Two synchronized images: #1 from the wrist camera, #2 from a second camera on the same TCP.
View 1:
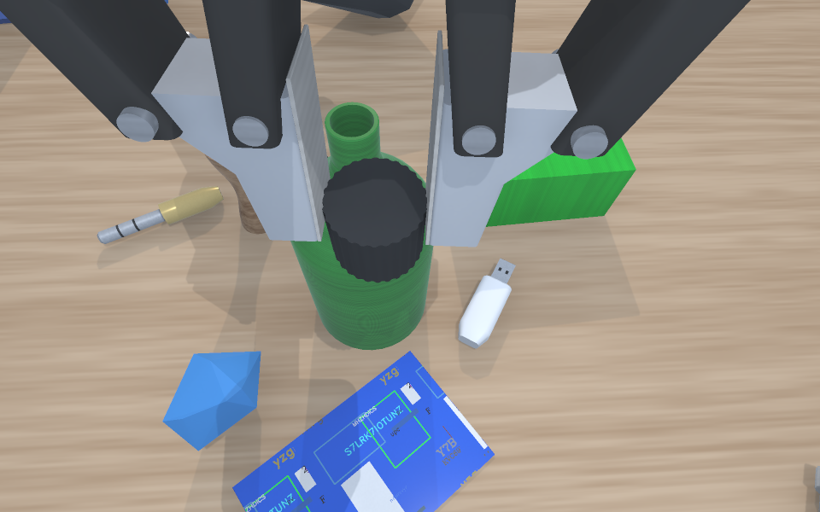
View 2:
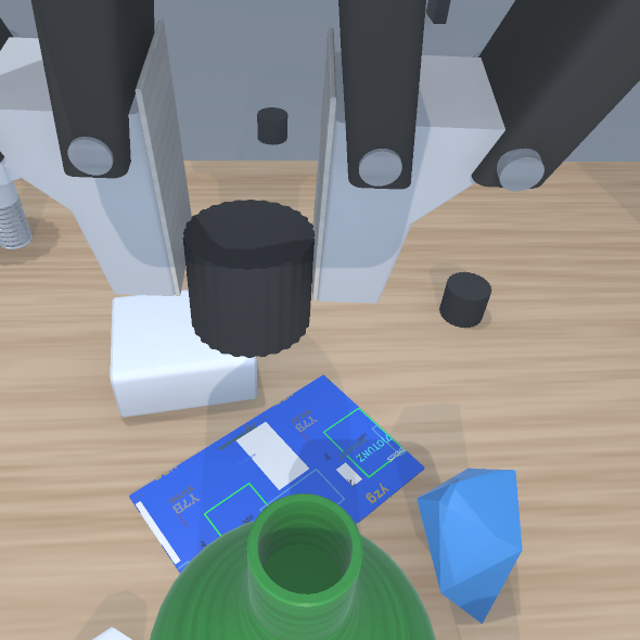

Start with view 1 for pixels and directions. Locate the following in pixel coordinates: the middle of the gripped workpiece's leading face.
(378, 241)
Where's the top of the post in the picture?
(351, 120)
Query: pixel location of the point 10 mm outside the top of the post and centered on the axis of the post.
(348, 89)
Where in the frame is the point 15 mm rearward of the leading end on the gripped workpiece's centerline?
(375, 203)
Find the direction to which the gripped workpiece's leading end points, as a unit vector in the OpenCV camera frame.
[-0.03, 0.43, 0.90]
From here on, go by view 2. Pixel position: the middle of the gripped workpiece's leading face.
(251, 317)
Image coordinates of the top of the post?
(305, 545)
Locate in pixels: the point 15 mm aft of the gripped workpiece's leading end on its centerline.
(249, 239)
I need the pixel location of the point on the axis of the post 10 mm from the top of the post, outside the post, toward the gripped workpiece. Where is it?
(309, 503)
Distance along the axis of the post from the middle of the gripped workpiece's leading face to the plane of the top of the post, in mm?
2.0 mm
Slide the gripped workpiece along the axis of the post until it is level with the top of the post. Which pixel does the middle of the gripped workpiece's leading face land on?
(251, 325)
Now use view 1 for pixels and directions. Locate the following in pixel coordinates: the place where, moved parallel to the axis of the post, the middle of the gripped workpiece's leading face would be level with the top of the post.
(378, 245)
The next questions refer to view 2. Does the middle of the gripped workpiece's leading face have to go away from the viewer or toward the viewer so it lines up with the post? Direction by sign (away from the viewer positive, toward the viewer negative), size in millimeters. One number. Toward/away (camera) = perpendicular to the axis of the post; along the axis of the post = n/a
-37.4
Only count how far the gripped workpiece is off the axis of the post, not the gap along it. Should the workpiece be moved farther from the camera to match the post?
No
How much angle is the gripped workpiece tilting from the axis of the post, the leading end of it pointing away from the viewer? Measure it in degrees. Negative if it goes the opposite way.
-4
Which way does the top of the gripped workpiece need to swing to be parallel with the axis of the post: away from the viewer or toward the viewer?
Toward
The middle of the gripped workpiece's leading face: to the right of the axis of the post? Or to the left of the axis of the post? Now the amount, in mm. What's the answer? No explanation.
Left, 8.0 mm
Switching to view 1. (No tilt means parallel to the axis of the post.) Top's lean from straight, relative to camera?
4° toward the camera.
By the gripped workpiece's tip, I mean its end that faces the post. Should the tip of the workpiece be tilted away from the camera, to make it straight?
No
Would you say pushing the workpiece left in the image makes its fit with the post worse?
No
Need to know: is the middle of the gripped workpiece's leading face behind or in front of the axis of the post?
In front
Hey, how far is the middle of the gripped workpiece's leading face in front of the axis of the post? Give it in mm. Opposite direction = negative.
38.1
